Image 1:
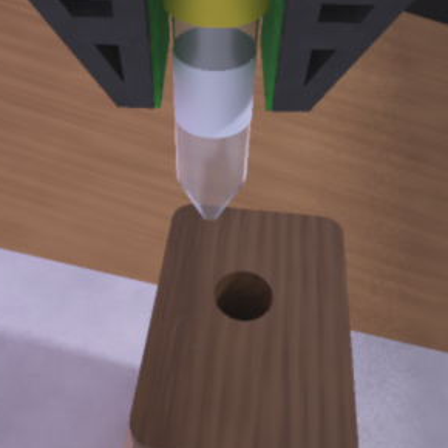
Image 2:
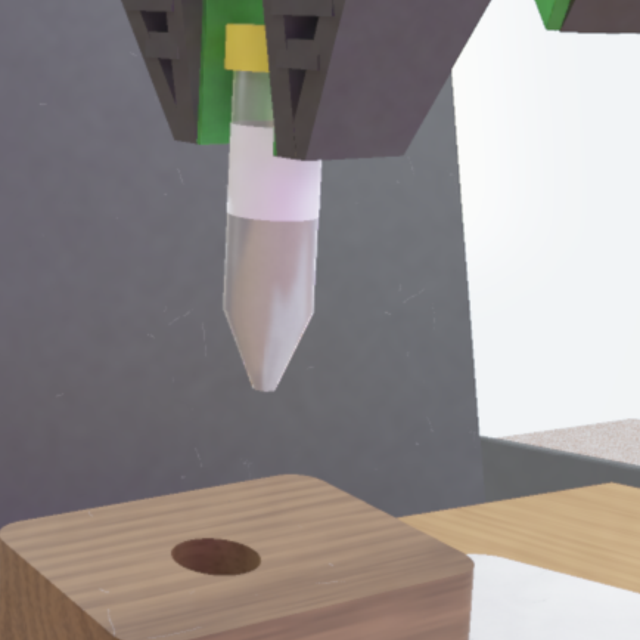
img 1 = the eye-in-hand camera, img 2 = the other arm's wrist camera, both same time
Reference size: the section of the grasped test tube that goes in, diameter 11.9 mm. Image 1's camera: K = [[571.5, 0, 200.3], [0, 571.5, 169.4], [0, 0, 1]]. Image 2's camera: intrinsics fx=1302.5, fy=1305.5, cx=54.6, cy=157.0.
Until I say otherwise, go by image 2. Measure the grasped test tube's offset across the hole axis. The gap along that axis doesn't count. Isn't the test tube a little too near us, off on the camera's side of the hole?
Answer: Yes

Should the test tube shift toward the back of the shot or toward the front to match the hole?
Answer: Toward the back

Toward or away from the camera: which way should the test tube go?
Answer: Away from the camera

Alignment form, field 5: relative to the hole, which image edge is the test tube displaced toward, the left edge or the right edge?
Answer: Right edge

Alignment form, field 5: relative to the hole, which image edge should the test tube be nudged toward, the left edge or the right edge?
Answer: Left edge

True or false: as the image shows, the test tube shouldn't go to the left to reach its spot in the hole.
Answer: False
